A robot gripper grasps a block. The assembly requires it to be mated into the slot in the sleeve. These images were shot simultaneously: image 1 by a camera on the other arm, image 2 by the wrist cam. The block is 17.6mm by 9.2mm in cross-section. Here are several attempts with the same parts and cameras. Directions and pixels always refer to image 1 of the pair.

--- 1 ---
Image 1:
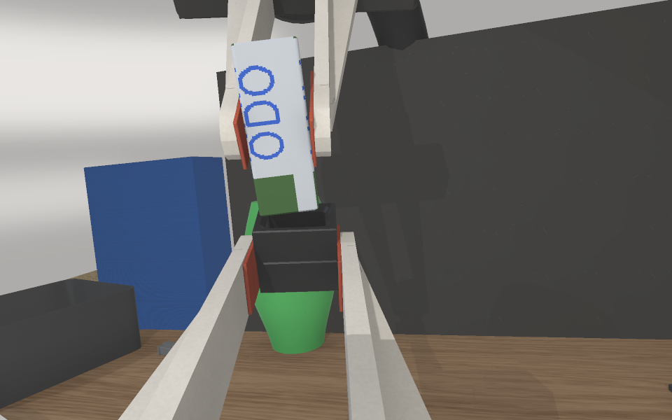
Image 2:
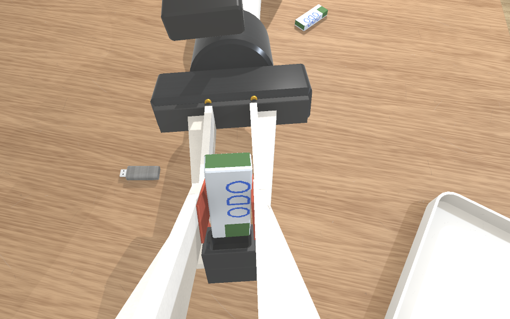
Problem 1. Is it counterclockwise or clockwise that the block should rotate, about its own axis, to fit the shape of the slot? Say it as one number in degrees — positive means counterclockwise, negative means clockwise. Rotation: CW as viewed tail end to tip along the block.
-3
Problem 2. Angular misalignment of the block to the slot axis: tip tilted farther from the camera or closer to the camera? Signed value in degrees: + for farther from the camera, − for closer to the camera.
-11
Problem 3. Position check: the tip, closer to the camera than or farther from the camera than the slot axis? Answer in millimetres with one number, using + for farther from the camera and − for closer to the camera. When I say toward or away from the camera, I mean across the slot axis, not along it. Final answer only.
-2.3
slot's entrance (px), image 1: (295, 216)

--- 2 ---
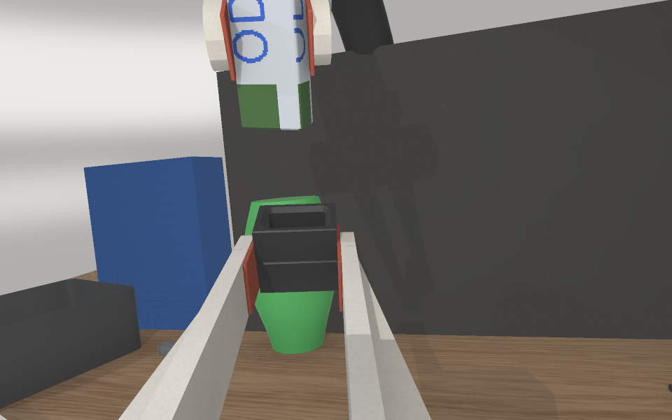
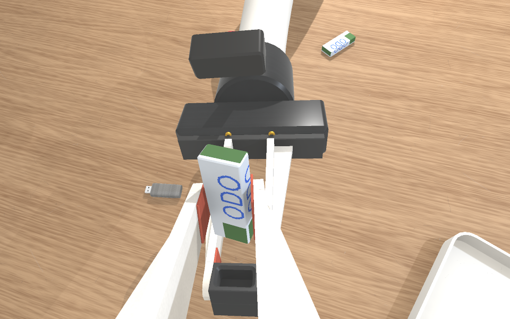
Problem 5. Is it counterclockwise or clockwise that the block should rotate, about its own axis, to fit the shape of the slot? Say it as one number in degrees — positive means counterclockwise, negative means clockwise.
17
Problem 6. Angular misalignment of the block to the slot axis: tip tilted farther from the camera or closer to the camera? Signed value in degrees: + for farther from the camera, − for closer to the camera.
-5
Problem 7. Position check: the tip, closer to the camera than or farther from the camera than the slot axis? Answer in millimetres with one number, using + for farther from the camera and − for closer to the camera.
-2.8
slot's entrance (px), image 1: (295, 216)

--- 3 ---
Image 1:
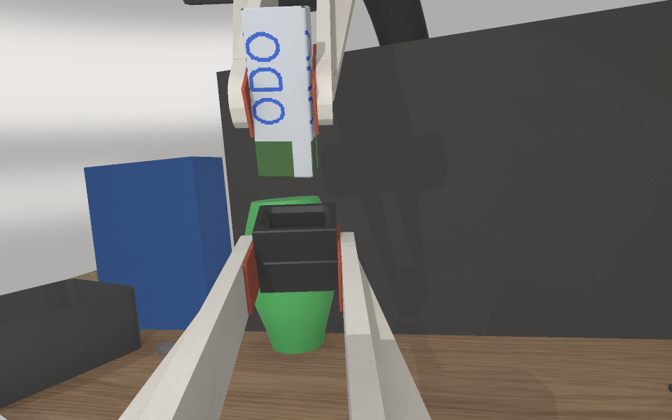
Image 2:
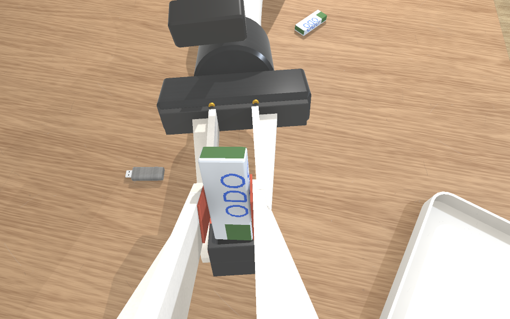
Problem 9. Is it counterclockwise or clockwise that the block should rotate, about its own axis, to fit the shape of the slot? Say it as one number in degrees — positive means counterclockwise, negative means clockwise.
7
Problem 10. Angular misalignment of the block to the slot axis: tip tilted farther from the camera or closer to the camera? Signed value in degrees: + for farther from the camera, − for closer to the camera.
-4
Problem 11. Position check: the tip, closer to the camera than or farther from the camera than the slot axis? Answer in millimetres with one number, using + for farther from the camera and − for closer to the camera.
8.8
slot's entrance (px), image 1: (295, 216)

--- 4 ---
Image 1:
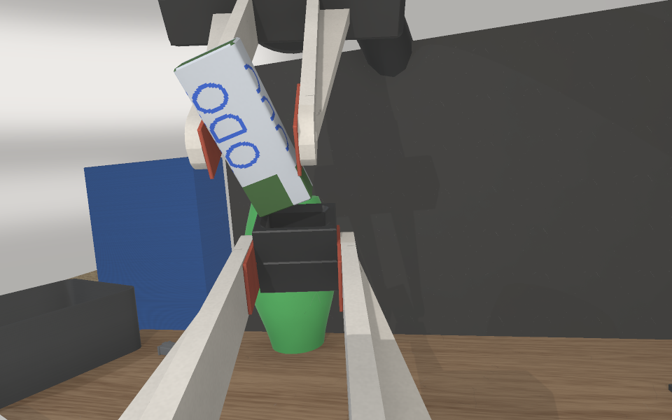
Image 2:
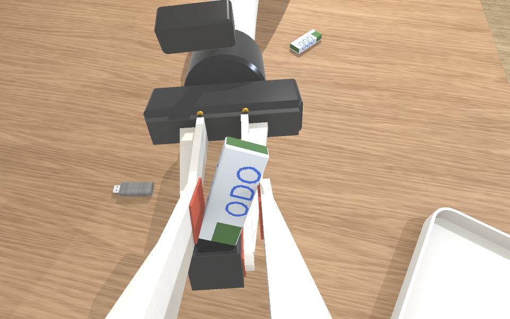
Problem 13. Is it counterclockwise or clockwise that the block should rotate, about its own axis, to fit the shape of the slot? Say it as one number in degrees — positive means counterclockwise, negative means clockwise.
0
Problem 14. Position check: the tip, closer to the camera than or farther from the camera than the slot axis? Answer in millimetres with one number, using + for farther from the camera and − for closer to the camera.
1.3
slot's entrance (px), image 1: (295, 216)
